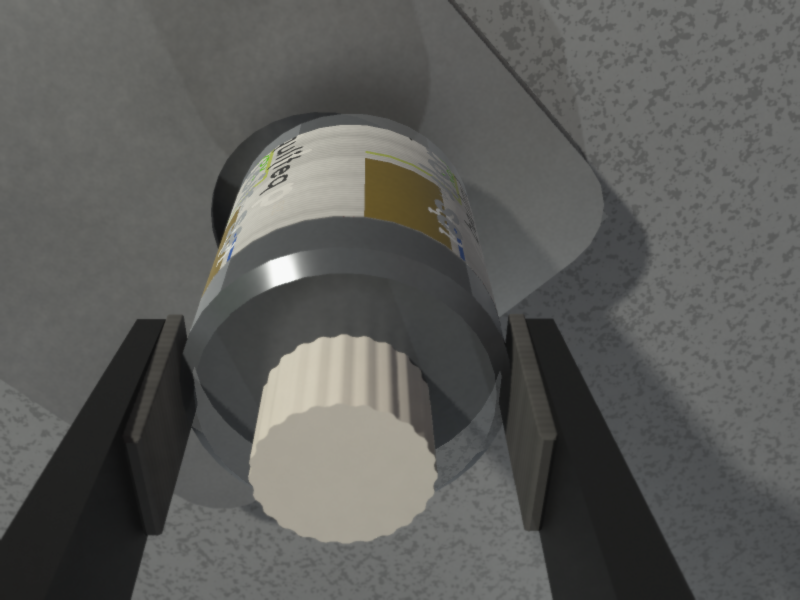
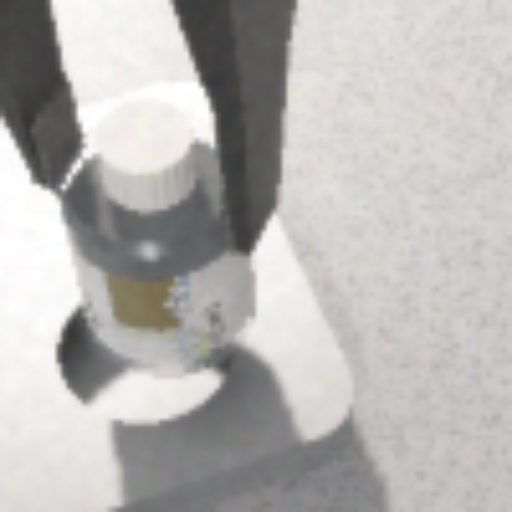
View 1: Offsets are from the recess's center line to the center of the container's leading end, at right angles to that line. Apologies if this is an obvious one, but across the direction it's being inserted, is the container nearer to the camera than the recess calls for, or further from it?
nearer
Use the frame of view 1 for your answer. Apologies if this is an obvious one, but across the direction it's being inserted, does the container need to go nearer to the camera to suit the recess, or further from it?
further
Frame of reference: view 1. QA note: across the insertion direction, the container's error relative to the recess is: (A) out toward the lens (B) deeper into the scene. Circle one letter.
A
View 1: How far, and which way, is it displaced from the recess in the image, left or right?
4.8 mm right
